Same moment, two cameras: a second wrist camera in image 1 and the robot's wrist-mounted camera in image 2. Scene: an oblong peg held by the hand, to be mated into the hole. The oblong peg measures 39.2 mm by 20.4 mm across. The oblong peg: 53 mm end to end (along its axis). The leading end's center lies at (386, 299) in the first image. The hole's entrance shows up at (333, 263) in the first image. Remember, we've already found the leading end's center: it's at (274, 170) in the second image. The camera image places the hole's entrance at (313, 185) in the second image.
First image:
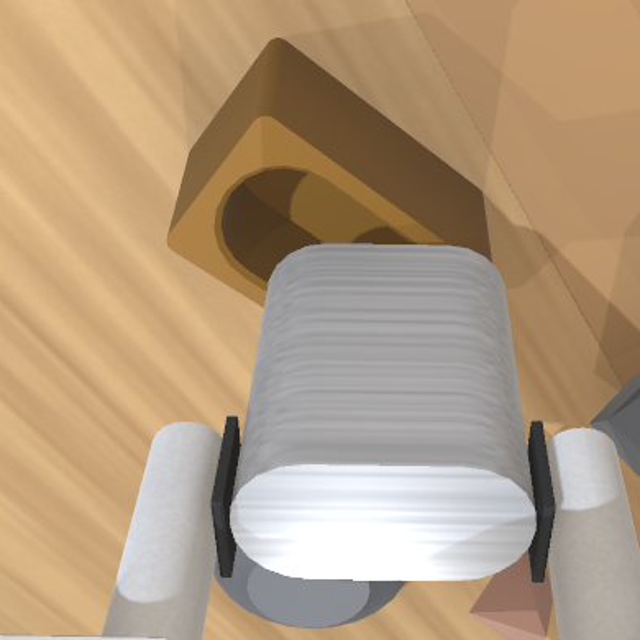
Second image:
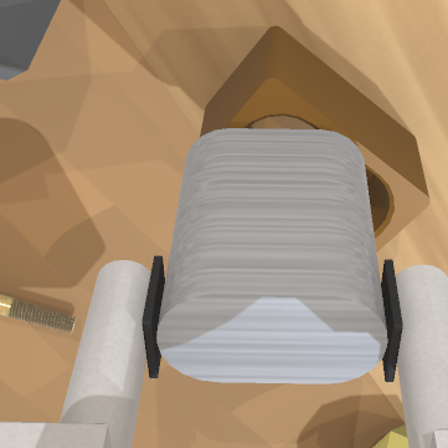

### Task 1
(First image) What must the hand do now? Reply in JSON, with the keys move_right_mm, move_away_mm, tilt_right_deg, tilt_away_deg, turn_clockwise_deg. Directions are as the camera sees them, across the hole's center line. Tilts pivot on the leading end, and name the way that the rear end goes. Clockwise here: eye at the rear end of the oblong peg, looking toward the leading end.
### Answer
{"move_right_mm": -8.7, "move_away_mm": -4.9, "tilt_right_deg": 1, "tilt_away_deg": 2, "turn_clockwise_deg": 38}
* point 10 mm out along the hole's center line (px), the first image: (331, 299)
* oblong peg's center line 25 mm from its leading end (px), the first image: (384, 392)
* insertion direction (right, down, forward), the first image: [0.00, -0.71, 0.71]
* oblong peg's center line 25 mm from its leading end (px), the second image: (273, 241)
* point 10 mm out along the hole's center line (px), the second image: (313, 209)
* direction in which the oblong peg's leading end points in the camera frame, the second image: [0.01, -0.68, 0.74]
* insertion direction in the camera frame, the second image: [0.03, -0.65, 0.76]
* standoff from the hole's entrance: 3 mm
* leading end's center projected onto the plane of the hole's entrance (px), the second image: (275, 164)
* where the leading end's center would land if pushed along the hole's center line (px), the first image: (386, 290)
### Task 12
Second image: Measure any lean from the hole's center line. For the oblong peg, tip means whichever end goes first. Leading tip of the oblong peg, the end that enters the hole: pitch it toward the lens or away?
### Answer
Away
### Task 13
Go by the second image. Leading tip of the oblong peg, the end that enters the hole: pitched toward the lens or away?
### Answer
Toward the lens
